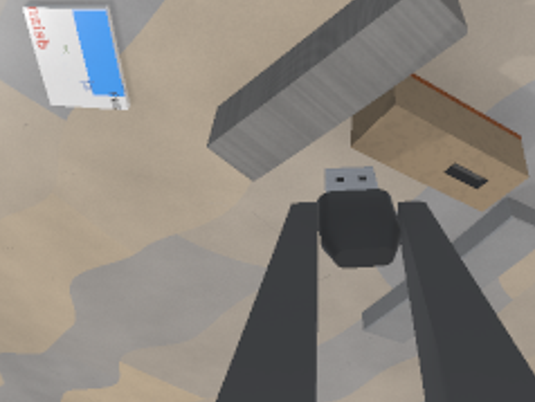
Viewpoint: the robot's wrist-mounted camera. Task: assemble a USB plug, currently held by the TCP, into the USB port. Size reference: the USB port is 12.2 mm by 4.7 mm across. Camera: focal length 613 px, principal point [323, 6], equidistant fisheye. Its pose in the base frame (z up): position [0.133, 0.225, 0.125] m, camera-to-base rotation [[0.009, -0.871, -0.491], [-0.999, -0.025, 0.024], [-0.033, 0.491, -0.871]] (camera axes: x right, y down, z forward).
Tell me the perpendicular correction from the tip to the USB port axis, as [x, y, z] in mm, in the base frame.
[-4.4, -30.4, 1.1]
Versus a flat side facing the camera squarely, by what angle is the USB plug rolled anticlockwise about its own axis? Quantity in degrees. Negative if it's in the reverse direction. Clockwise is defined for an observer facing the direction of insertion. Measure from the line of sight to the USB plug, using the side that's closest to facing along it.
-10
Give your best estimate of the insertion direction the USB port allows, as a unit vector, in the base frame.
[0.07, -0.05, -1.00]
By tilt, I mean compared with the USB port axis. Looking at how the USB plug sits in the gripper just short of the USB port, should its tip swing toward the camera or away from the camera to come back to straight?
Its tip should swing 17° toward the camera.
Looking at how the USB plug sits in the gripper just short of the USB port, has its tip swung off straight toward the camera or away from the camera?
Its tip has swung 17° away from the camera.
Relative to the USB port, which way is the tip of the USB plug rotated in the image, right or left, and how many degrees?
Left, 10 degrees
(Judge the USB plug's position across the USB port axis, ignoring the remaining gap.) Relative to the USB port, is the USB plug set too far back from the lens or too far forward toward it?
Too far forward toward the lens, 8 mm.
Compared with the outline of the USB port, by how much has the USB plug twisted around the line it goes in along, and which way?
Anticlockwise, 34°.
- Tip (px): [348, 174]
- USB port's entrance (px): [466, 176]
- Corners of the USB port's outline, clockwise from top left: [442, 172], [454, 162], [489, 180], [477, 189]
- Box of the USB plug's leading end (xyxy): [324, 165, 373, 183]
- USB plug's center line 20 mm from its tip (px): [358, 222]
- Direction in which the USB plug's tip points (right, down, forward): [-0.07, -0.28, 0.96]
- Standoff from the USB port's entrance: 5 mm
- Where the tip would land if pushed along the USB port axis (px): [349, 160]
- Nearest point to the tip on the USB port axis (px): [467, 190]
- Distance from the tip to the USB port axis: 31 mm
